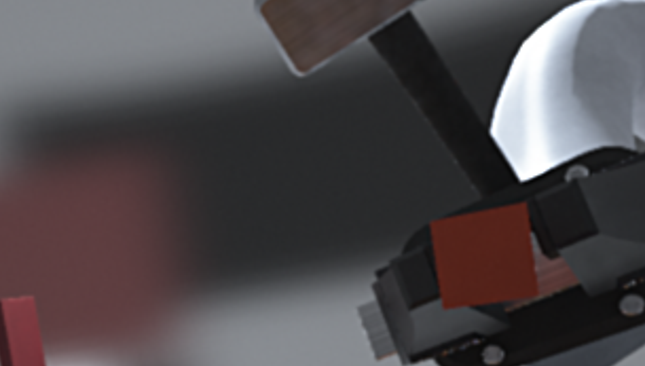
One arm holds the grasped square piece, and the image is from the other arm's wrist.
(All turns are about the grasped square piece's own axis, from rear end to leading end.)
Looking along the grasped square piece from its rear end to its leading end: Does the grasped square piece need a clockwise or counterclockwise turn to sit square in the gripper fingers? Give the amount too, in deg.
clockwise, 14°
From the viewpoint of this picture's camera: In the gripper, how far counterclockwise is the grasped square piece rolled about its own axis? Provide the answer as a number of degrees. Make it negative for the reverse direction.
-14
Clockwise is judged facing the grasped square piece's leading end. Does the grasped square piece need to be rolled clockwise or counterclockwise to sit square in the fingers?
counterclockwise
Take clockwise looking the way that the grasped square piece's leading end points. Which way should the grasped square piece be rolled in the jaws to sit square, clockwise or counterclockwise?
clockwise
